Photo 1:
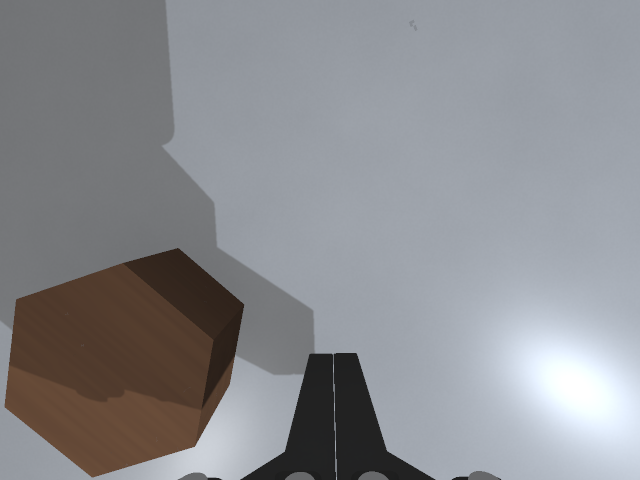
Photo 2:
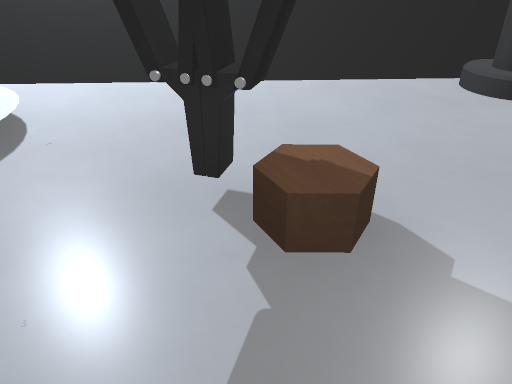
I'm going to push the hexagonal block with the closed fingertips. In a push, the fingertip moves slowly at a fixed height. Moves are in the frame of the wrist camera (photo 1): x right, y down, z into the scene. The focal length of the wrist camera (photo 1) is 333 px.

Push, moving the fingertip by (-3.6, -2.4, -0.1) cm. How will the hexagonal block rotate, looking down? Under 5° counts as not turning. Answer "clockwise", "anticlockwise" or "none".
anticlockwise

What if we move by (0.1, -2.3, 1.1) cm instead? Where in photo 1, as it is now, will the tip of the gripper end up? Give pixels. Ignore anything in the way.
(334, 302)
